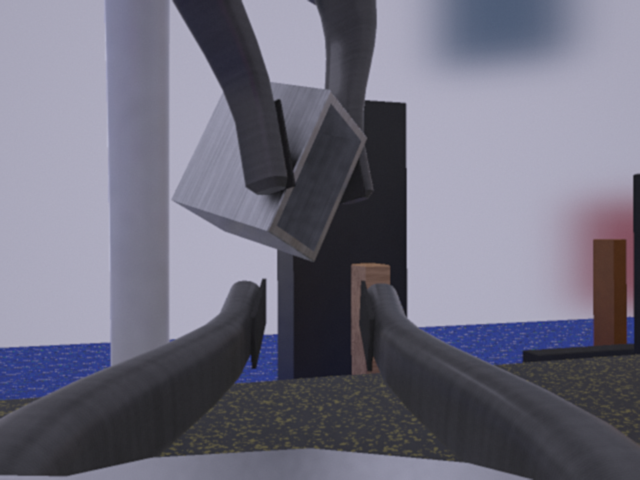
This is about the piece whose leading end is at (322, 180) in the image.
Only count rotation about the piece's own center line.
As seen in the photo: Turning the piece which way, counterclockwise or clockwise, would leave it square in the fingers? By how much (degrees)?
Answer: Counterclockwise, 20°
